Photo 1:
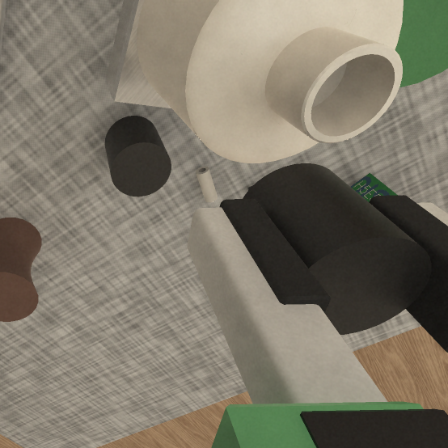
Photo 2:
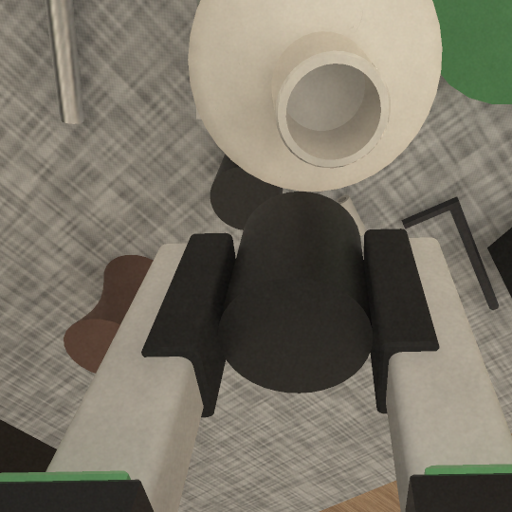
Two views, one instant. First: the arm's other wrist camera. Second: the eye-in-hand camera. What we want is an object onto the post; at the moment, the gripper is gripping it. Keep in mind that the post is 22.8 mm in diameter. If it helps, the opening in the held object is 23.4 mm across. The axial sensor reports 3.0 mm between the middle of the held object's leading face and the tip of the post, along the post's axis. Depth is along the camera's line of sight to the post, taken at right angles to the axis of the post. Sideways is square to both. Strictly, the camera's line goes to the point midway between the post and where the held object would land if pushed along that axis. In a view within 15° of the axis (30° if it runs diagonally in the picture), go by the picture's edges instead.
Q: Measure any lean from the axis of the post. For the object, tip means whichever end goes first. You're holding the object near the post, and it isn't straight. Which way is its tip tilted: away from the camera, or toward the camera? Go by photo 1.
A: away
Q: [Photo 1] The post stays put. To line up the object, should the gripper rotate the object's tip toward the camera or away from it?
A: Rotate the tip 7° toward the camera.
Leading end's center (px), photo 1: (287, 209)
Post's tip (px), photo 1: (352, 97)
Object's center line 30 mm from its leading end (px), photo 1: (352, 285)
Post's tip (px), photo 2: (333, 114)
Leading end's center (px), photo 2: (301, 245)
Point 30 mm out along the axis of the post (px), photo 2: (363, 185)
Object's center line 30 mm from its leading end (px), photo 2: (296, 334)
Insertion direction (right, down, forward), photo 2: [-0.13, -0.62, 0.78]
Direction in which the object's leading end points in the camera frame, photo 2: [0.00, -0.59, 0.81]
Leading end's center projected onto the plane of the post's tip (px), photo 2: (300, 237)
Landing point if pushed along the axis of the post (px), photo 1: (281, 202)
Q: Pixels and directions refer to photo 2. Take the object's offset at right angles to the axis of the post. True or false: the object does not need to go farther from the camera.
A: True
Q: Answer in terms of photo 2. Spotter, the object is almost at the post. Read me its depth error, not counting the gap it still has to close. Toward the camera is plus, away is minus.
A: -25.7 mm
